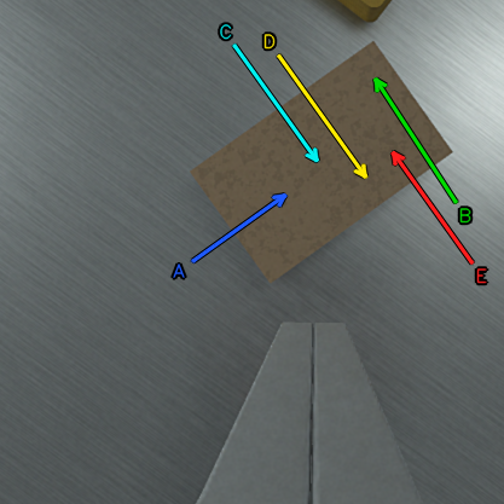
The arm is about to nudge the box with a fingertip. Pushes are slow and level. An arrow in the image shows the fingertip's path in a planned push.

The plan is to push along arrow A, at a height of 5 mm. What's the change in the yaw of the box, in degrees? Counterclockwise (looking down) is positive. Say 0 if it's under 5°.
0
